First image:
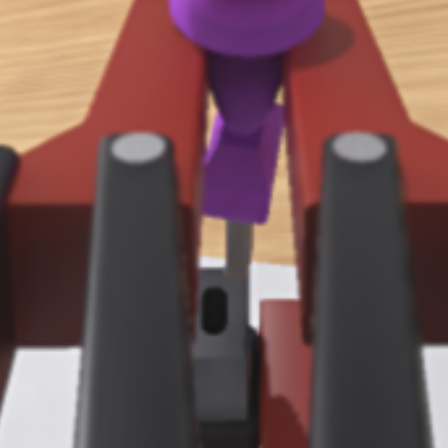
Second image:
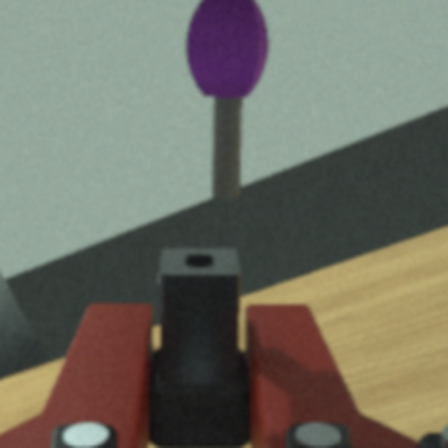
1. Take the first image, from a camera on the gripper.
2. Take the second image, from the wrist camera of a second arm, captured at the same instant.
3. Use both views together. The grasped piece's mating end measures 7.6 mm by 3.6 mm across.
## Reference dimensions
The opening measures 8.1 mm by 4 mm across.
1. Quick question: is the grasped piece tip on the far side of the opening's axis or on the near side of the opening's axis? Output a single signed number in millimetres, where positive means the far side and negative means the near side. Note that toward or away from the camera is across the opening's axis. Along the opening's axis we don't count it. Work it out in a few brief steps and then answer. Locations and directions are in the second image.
The second image: tip at [225, 194], opening at [199, 260]
The first image: tip at [239, 260], opening at [214, 310]
Let g be the gap along the axis, d the offset away from the second image's camera, and s the offset to the right in the second image
s ≈ 3.6 mm
In the second image it looks 9.1 mm out along the axis: 0.97 g + 0.24 d = 9.1
In the first image it looks 6.3 mm out along the axis: 0.59 g + 0.81 d - 0.05 s = 6.3
Solving: g = 9.0 mm, d = 1.4 mm
Final answer: 1.4
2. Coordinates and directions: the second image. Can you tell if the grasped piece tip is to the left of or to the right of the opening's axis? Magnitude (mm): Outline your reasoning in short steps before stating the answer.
Tip at [225, 194], opening at [199, 260]
Gap along the axis ≈ 9.0 mm
Pushed straight in, it lands at [225, 258]
Its miss has a component of 26.0 px right
Scale that way ≈ 7.15 px/mm
Offset = 26.0 / 7.15 = 3.6 mm
Final answer: right, 3.6 mm
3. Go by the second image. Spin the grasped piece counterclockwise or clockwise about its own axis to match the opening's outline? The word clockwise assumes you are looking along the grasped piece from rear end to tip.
counterclockwise
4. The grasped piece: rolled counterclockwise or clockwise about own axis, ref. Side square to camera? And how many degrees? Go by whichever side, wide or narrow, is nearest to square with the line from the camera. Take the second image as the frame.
clockwise, 7°
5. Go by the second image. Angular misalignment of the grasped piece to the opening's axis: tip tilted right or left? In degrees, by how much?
left, 1°
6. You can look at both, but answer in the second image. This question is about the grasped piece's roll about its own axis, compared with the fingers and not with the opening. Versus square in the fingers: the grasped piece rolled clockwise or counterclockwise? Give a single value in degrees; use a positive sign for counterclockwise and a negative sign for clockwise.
-9
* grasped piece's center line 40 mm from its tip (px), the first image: [246, 48]
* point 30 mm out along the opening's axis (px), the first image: [211, 163]
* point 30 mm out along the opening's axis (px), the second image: [199, 43]
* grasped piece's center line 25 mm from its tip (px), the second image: [230, 13]
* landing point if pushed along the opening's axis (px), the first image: [239, 301]
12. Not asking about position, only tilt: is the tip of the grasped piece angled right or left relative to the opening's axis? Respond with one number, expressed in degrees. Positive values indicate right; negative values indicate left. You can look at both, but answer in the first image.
-1
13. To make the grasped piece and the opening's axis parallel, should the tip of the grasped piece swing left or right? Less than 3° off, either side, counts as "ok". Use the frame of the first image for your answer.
ok
